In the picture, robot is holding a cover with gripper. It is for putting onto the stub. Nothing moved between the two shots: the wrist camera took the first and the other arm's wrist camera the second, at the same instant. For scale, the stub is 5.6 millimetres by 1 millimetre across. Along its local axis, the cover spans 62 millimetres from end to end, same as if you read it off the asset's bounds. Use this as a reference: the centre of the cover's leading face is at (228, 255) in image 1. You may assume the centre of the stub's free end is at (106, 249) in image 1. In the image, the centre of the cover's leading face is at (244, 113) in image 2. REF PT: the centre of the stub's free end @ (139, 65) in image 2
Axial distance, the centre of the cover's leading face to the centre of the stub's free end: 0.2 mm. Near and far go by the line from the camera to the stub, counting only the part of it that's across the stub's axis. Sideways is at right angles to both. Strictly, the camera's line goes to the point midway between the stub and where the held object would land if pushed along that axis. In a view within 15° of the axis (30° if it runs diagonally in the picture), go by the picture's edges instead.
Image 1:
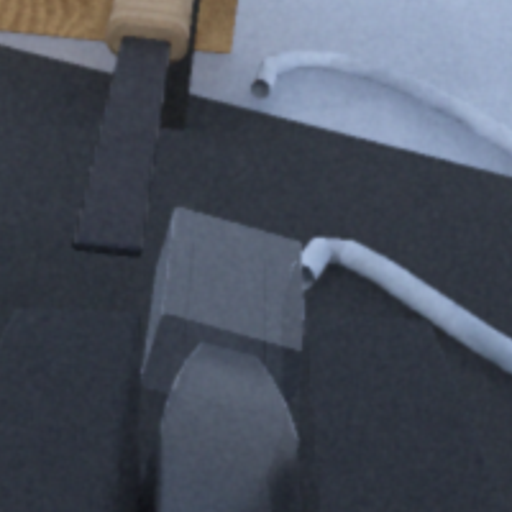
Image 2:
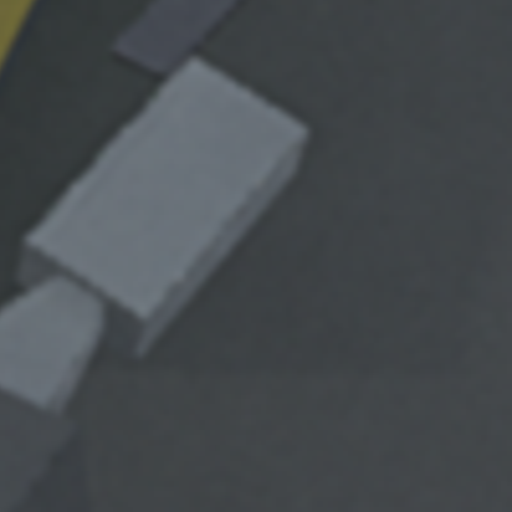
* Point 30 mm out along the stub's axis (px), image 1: (75, 415)
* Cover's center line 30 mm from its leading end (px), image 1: (220, 428)
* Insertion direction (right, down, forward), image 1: [0.02, -0.41, 0.91]
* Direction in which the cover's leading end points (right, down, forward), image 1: [0.03, -0.42, 0.91]
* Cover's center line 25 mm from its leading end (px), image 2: (48, 338)
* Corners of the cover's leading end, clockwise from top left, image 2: (192, 53), (309, 127), (295, 172), (181, 99)
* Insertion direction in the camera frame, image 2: [0.55, -0.58, 0.60]
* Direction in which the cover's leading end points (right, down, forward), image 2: [0.56, -0.59, 0.58]
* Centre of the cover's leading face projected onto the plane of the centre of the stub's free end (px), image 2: (245, 111)
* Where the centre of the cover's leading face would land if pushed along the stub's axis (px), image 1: (228, 254)
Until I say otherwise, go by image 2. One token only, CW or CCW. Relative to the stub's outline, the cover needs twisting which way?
CCW
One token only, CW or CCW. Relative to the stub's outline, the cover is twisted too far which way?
CW
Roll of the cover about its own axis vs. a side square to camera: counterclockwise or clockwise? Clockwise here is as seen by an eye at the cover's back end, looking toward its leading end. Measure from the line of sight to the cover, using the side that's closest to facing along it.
Counterclockwise
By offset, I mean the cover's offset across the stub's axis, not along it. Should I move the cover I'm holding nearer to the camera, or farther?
I should move it farther.
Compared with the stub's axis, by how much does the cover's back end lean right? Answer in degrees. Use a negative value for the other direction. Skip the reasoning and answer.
0
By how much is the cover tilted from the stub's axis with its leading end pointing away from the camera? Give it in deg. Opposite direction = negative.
-1
